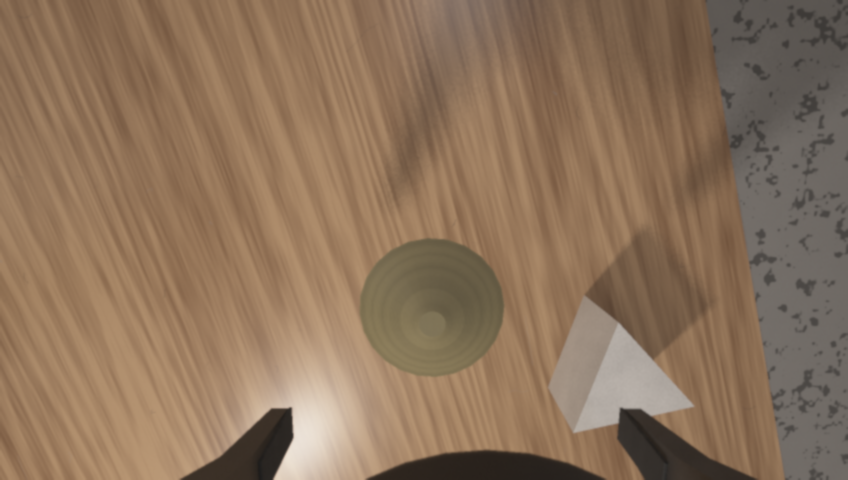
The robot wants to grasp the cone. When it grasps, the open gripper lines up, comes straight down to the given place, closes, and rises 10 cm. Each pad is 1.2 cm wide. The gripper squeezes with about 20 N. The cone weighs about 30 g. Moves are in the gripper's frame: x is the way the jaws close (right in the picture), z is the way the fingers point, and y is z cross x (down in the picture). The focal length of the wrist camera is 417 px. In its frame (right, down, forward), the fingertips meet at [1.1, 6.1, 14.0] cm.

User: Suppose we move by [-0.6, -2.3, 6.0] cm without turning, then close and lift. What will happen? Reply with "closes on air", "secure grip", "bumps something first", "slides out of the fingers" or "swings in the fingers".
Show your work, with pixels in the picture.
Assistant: Open fingertips: [317, 300] and [550, 301]
Their height above the table: 1.3 cm
Way in: clear.
The fingers overlap it by 0.7 cm from their tips.
They meet a corner or a slope.
That's too steep for friction to hold.
Answer: slides out of the fingers
